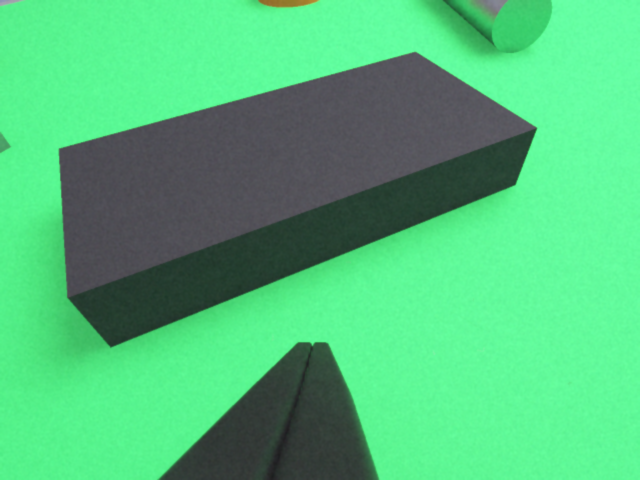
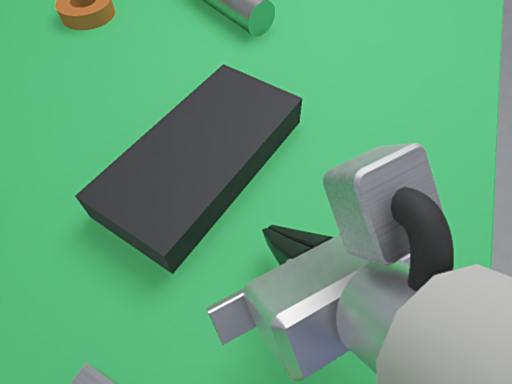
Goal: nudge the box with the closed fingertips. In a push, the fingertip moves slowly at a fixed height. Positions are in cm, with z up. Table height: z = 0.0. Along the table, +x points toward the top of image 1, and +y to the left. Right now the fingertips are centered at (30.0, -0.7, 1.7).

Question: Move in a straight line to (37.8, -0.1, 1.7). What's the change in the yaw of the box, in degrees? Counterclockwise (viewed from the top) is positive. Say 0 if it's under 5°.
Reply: 0
